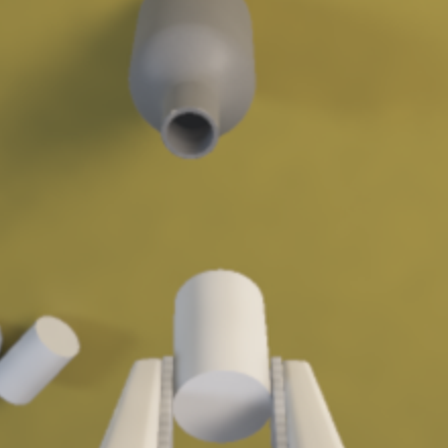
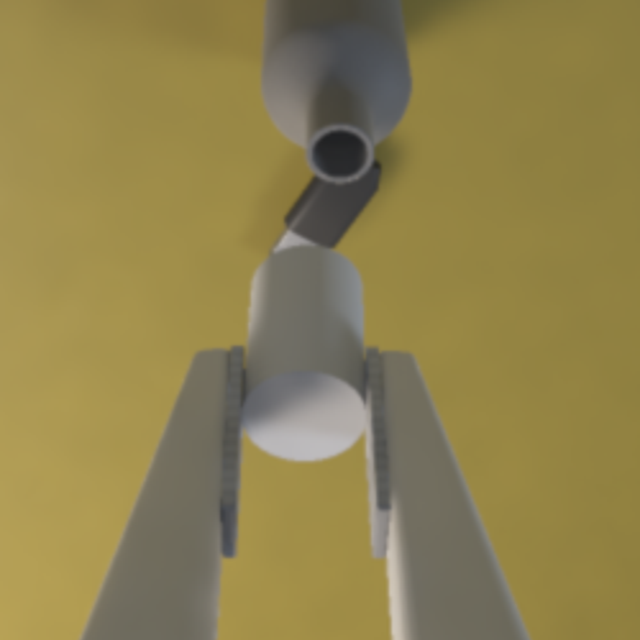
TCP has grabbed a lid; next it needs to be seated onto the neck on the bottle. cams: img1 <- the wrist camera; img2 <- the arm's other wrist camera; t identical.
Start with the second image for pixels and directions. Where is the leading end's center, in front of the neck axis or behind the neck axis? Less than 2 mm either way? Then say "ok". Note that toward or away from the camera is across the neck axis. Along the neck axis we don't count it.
in front
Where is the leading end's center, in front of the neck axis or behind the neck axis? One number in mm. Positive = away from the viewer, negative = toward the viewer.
-9.4
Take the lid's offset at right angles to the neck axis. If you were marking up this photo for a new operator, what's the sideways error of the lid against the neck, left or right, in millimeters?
Left, 6.6 mm
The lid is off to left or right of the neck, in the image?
Left
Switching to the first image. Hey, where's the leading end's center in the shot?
(219, 305)
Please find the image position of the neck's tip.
(190, 133)
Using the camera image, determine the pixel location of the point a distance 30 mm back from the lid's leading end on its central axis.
(222, 406)
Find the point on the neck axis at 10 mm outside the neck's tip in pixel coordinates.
(189, 154)
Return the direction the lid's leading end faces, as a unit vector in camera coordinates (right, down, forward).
[-0.06, -0.64, 0.76]
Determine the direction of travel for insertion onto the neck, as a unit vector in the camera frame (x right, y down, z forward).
[-0.04, -0.64, 0.76]
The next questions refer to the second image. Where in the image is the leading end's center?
(307, 288)
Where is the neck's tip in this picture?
(340, 154)
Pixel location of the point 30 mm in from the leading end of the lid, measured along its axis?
(304, 416)
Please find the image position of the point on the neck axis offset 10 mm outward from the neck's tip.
(341, 181)
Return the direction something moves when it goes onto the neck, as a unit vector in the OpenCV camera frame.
[-0.04, -0.64, 0.76]
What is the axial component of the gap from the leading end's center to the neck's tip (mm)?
56.2 mm
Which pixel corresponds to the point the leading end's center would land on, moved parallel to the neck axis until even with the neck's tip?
(305, 114)
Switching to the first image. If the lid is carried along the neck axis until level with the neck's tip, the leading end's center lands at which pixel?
(218, 167)
